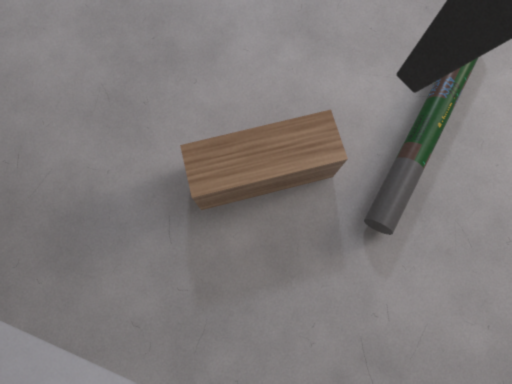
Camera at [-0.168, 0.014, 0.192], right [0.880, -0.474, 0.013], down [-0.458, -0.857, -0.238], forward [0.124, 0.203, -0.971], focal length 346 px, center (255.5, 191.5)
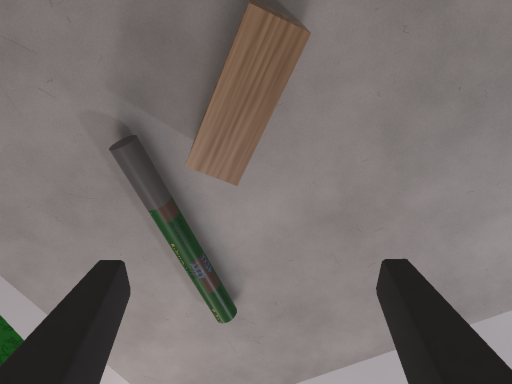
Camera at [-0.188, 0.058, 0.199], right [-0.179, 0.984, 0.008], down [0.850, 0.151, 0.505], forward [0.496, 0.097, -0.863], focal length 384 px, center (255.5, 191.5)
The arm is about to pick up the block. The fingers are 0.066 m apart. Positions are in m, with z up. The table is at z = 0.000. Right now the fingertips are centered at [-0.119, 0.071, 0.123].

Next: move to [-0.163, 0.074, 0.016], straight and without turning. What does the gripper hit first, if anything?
Nothing

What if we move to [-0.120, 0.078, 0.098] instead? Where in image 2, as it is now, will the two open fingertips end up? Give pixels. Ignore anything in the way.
[173, 222] and [380, 221]

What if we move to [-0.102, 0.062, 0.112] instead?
[109, 289] and [323, 288]

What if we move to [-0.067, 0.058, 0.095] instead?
[113, 320] and [282, 319]

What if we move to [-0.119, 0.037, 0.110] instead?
[19, 228] and [252, 227]

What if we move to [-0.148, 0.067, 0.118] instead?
[119, 168] and [398, 167]

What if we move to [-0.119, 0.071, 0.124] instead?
[126, 279] and [380, 278]

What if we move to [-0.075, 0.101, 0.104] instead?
[223, 340] and [401, 339]
